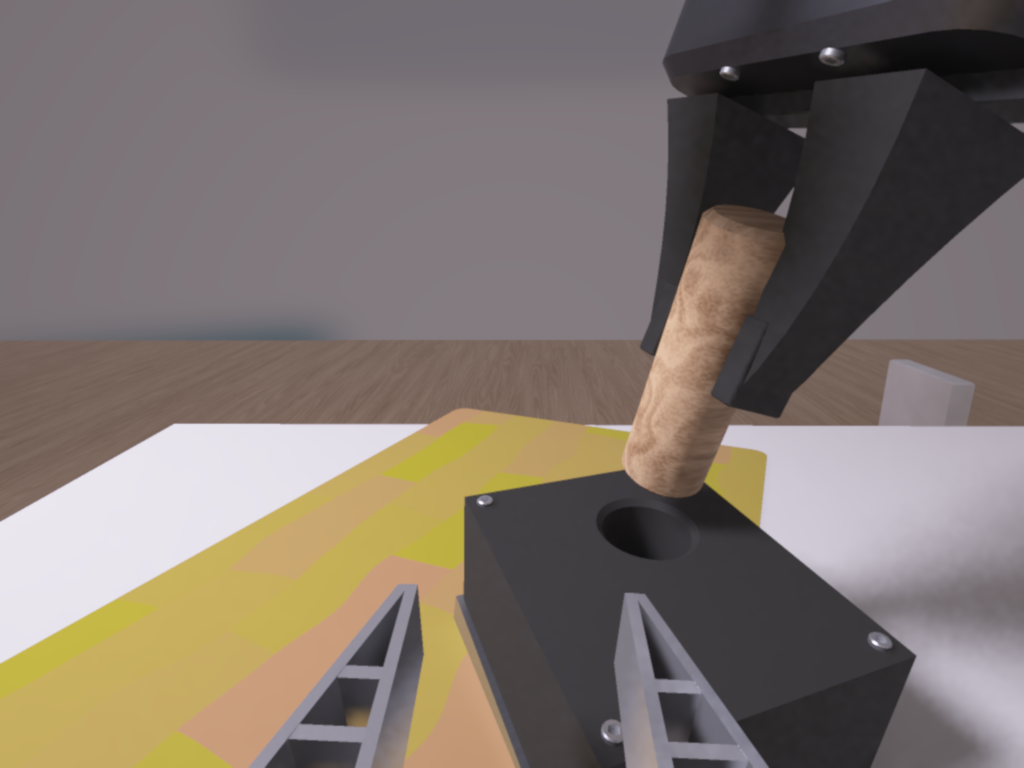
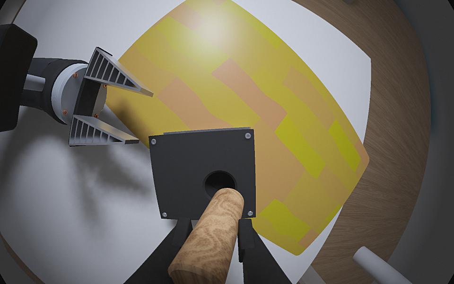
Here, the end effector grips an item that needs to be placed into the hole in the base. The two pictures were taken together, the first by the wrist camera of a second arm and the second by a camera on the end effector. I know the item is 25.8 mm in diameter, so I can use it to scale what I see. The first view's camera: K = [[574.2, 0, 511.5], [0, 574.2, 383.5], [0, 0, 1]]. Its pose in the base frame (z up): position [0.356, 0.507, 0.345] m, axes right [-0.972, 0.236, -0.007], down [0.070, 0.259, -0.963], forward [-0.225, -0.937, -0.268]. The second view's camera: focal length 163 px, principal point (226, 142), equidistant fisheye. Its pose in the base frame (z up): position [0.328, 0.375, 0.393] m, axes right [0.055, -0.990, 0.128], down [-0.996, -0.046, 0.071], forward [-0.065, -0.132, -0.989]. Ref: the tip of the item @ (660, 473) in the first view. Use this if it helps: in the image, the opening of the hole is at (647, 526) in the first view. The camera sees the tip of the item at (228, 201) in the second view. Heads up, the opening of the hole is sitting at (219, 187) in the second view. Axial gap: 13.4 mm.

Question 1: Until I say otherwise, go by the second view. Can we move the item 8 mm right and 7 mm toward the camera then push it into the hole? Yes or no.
No. That move goes the wrong way. Swing the item's rear end 11 deg right and 4 deg toward the camera, pivoting on its tip. Shift the item 8 mm left and 7 mm toward the camera. Then guide it straight in.
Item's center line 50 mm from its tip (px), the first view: (713, 334)
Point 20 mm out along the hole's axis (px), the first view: (655, 470)
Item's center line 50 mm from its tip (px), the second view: (212, 240)
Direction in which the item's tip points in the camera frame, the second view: [0.19, -0.14, 0.97]
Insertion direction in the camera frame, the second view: [0.00, -0.08, 1.00]
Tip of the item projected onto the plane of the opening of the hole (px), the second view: (228, 194)
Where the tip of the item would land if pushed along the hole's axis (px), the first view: (654, 508)

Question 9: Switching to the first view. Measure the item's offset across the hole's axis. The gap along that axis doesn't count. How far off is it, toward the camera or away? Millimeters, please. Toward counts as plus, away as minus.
-11 mm

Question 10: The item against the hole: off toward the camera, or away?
away
